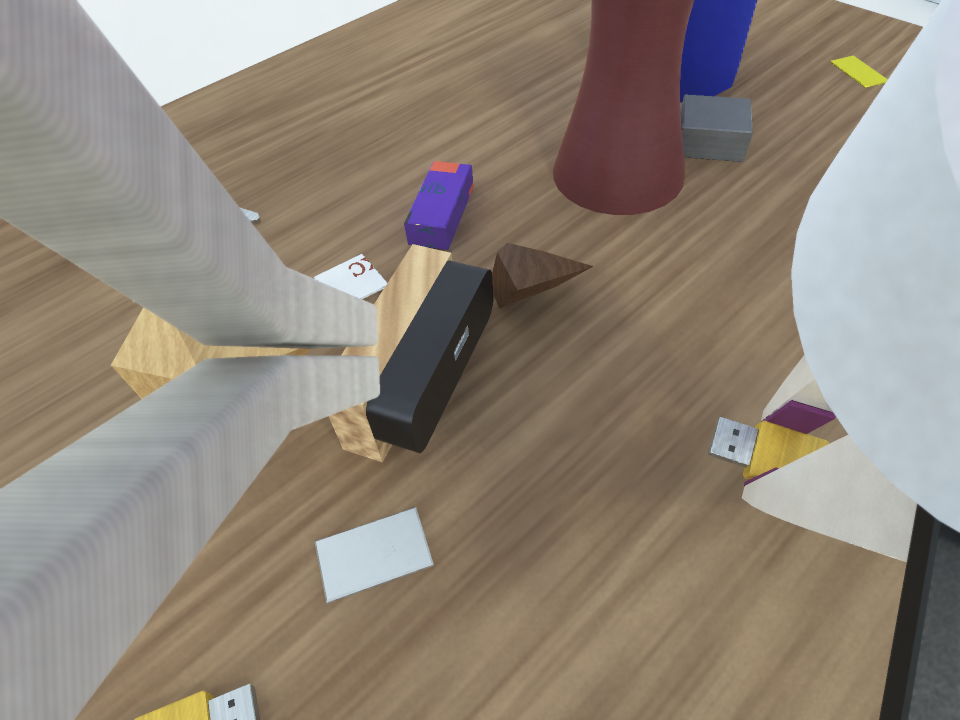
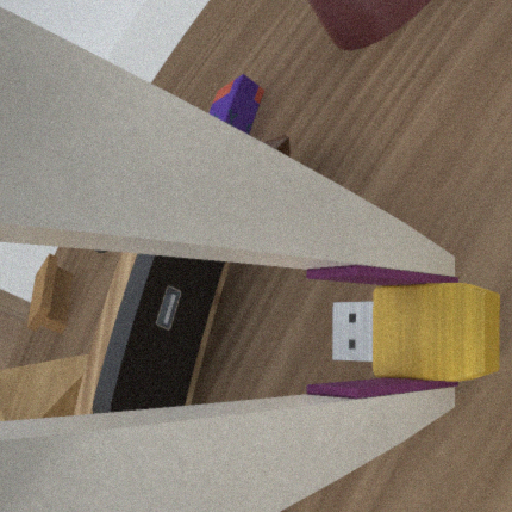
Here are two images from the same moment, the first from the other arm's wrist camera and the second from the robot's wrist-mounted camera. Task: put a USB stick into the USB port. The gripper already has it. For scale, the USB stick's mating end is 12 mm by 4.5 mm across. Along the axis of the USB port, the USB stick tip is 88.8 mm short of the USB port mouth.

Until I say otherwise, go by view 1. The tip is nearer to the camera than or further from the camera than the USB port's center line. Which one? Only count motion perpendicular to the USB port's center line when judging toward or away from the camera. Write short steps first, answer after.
View 1: tip at [713, 435], USB port at [461, 343]
View 2: tip at [339, 331], USB port at [168, 307]
Let g be the gap along the axis, d the offset away from view 1's camera, and s the offset downward in view 1
s ≈ 7.9 mm
In view 1 it looks 82.8 mm out along the axis: 0.96 g + 0.29 d - 0.01 s = 82.8
In view 2 it looks 35.3 mm out along the axis: 0.46 g + 0.88 d + 0.13 s = 35.3
Solving: g = 88.5 mm, d = -7.3 mm
Final answer: Nearer

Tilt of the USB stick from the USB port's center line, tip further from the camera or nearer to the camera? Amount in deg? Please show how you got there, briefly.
If it were straight, the USB stick would be seen about 96° from end-on
It's seen about 101° from end-on
Its tail end leans 101 - 96 = 5° further from the camera, so its tip points nearer to the camera
Final answer: 5° nearer

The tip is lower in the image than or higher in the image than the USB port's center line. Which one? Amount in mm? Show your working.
Tip at [713, 435], USB port at [461, 343]
Gap along the axis ≈ 88.8 mm
Pushed straight in, it lands at [449, 363]
Its miss has a component of 22.4 px toward the bottom of the picture
Scale that way ≈ 2.85 px/mm
Offset = 22.4 / 2.85 = 7.9 mm
Final answer: 7.9 mm lower

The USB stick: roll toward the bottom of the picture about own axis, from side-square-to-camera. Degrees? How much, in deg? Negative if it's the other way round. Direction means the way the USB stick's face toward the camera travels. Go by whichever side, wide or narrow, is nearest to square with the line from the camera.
-15

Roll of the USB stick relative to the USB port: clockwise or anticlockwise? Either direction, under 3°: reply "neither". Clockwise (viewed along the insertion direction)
Anticlockwise

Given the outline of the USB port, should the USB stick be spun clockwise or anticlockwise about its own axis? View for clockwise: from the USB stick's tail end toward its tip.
Clockwise
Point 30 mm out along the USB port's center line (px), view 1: [542, 364]
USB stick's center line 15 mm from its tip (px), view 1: [762, 451]
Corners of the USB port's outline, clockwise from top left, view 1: [467, 325], [468, 334], [455, 360], [454, 351]
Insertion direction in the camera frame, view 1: [-0.93, -0.25, 0.26]
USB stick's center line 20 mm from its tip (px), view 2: [415, 331]
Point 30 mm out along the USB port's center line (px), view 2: [215, 302]
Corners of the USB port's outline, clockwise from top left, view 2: [168, 286], [180, 292], [169, 329], [156, 323]
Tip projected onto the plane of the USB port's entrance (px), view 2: [155, 338]

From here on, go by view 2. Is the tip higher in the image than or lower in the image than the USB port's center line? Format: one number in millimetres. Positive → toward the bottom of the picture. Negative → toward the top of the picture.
9.1
